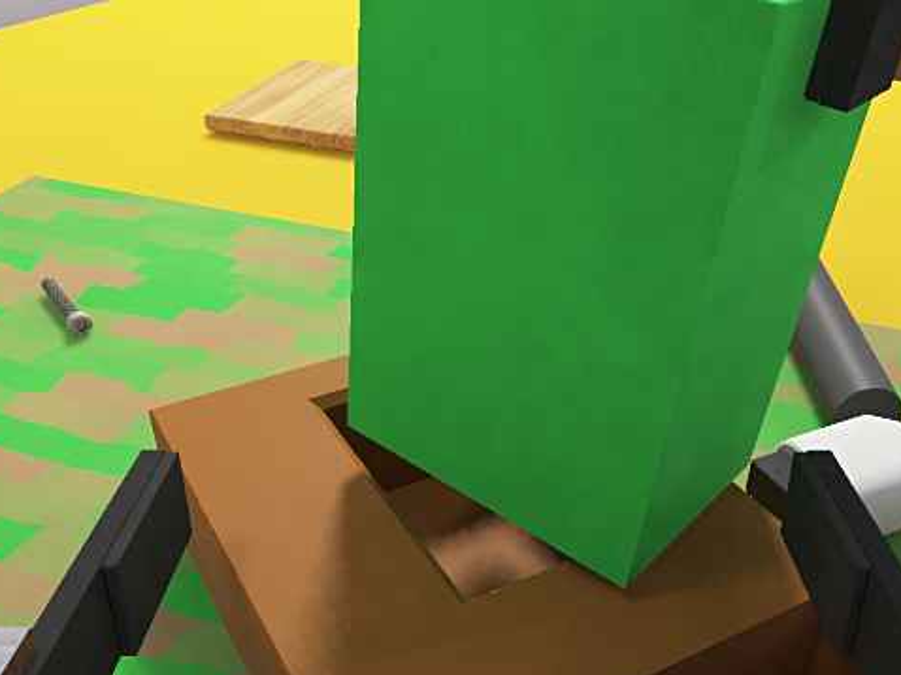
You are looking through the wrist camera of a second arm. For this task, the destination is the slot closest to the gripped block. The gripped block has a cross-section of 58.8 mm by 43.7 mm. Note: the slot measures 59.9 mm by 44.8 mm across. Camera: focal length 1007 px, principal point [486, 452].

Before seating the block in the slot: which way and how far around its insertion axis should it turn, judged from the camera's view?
clockwise 22.5°
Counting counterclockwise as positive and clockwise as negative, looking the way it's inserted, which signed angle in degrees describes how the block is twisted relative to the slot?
22.5°
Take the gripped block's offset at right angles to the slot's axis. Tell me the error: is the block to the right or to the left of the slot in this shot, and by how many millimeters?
To the right, 10.0 millimeters
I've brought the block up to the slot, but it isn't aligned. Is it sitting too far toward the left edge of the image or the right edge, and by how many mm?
The right edge, 10.0 mm
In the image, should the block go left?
Yes
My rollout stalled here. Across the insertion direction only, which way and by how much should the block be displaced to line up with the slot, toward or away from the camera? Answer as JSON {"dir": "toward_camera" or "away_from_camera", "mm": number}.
{"dir": "away_from_camera", "mm": 3.3}
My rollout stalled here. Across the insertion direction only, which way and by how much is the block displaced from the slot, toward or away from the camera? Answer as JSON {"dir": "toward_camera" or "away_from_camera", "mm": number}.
{"dir": "toward_camera", "mm": 3.3}
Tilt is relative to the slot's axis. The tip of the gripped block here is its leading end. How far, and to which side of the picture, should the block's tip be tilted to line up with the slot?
5.5° to the right
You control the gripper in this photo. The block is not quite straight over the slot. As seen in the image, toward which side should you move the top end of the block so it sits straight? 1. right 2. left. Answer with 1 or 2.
2
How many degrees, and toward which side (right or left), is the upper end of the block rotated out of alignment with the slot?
5.5° to the right
